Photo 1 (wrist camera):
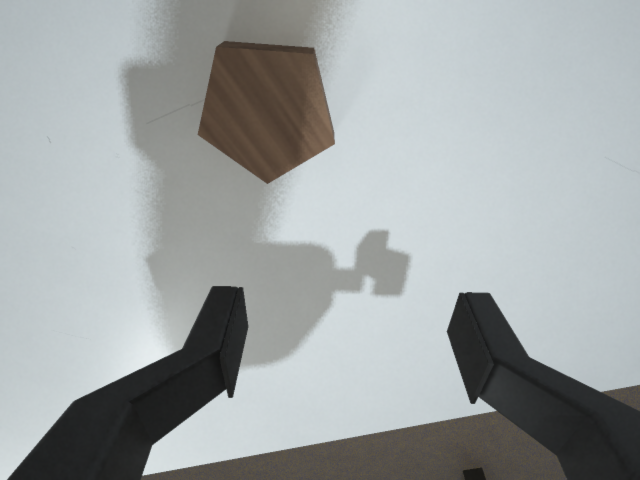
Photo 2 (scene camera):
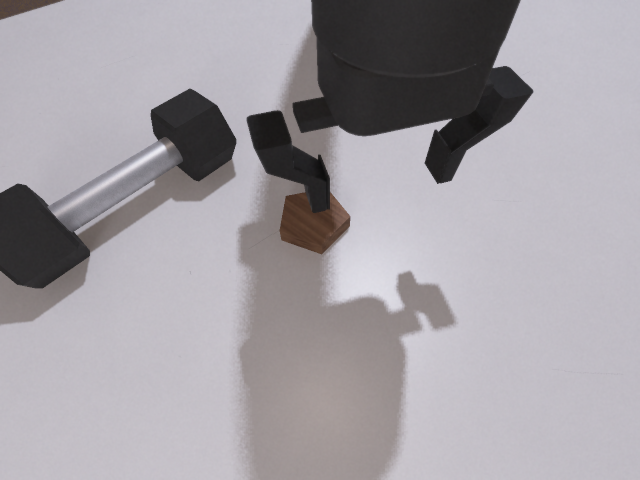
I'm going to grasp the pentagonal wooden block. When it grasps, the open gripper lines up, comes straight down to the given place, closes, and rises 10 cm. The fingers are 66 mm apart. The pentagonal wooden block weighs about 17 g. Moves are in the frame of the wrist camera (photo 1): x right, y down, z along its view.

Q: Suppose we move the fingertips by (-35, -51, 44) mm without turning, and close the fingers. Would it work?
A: No
